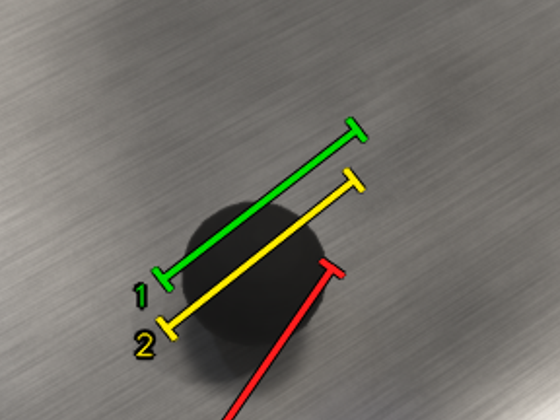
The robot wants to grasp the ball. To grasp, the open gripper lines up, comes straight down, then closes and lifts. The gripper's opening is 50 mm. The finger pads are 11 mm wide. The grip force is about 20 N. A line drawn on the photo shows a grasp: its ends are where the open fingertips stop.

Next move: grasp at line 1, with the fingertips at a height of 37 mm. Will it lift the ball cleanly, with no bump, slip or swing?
No
